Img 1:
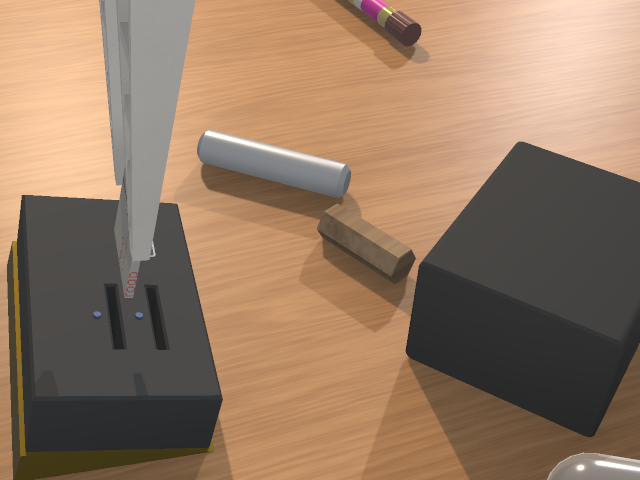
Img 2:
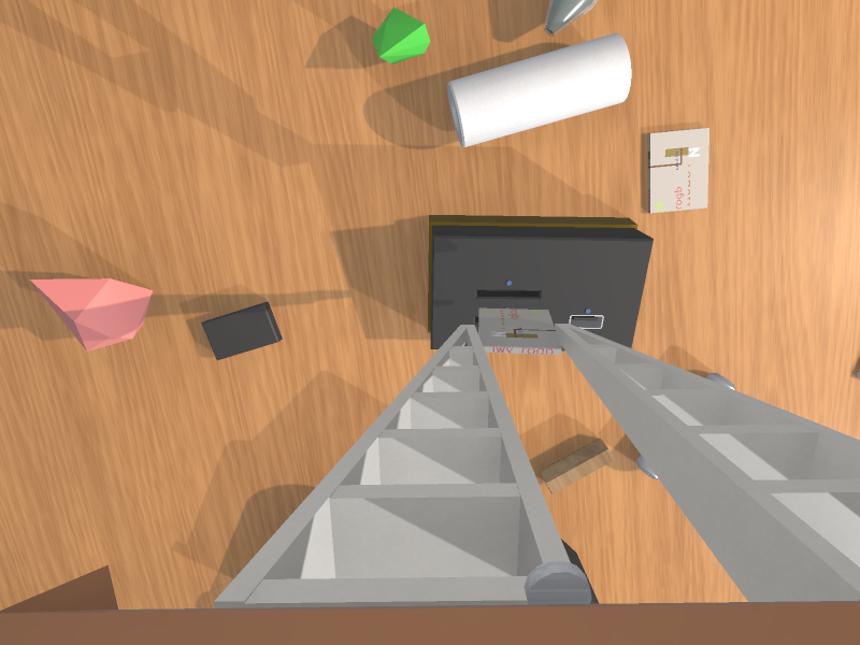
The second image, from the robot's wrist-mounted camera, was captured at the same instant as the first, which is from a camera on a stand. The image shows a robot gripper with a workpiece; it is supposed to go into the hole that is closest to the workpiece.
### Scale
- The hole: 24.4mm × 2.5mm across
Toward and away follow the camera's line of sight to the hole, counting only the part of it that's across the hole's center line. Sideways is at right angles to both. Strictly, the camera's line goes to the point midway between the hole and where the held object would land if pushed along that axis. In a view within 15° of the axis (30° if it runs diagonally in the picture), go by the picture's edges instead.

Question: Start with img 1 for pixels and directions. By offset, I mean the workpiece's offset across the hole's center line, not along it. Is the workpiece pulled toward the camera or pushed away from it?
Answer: pulled
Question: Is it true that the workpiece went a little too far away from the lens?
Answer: No
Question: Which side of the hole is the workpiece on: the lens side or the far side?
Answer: the lens side
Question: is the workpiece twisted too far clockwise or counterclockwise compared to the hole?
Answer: counterclockwise
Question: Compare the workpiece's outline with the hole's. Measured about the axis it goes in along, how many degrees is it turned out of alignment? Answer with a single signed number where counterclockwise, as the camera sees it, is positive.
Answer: +2 degrees
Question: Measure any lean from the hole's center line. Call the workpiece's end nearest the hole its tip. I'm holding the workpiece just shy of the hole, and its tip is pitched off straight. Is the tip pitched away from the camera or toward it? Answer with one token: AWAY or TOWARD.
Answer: AWAY
